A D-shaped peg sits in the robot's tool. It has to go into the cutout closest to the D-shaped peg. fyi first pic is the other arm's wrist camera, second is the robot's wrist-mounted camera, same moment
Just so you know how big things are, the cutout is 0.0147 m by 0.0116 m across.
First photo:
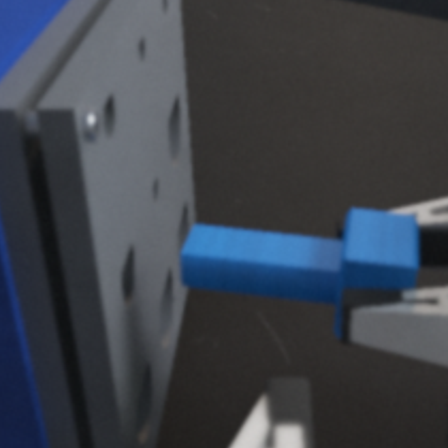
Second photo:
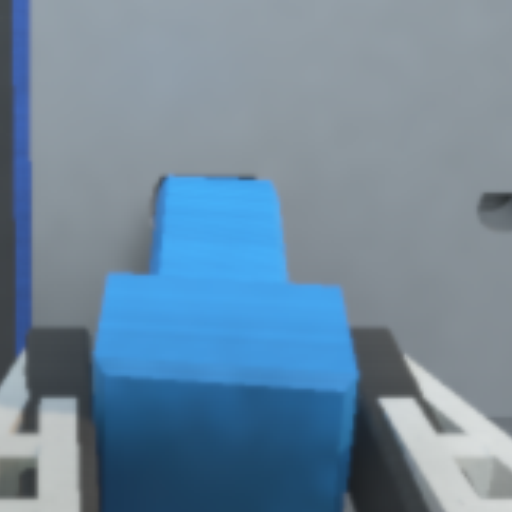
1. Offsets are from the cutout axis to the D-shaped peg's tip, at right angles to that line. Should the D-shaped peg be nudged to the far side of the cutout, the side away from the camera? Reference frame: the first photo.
Yes
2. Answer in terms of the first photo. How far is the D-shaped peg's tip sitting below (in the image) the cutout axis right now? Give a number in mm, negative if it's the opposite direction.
-4
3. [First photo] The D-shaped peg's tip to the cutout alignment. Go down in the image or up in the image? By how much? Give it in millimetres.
down, 4 mm
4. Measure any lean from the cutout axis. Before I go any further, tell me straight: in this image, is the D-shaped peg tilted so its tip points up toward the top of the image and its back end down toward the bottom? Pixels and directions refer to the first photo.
Yes
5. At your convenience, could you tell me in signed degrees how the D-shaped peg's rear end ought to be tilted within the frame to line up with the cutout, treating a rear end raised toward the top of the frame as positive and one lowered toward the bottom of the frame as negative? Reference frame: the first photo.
+6.0°
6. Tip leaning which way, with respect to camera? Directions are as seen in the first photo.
Away from the camera.
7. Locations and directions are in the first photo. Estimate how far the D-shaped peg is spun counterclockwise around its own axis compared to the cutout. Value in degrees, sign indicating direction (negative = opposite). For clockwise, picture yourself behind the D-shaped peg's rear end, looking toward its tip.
0.0
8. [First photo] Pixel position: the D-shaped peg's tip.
(188, 254)
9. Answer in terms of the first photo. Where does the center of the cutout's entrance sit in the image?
(128, 273)
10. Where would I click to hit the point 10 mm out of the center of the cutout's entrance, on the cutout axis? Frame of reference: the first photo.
(172, 273)
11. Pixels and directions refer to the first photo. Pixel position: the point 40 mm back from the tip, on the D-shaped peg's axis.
(369, 274)
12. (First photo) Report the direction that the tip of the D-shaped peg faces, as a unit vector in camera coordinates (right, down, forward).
[-0.99, -0.11, 0.11]
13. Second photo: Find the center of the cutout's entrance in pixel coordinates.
(206, 207)
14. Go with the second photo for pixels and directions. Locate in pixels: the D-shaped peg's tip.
(217, 210)
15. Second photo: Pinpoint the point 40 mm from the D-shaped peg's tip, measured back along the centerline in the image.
(218, 410)
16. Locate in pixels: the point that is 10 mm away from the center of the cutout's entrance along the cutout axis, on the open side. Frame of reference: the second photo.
(216, 239)
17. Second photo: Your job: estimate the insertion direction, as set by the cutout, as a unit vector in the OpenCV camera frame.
[0.00, -0.30, 0.95]
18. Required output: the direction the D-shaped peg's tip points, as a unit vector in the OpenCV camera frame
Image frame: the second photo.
[0.12, -0.34, 0.93]
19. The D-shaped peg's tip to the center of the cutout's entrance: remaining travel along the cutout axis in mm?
14 mm
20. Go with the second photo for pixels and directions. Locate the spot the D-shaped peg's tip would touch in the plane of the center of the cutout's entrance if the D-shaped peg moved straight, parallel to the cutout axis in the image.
(203, 166)
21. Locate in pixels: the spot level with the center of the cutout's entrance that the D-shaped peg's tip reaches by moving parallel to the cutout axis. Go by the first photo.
(125, 253)
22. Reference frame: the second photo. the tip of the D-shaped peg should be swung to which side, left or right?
left
